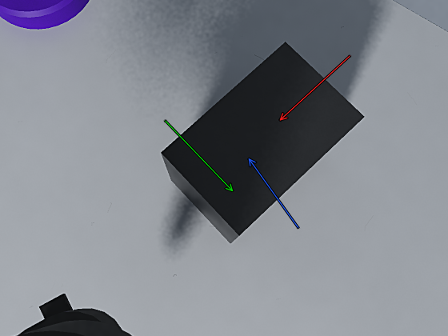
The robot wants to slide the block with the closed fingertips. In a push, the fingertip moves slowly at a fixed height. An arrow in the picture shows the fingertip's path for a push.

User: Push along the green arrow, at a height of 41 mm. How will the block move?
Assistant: It slides, and turns counterclockwise by about 40° (seen from above).
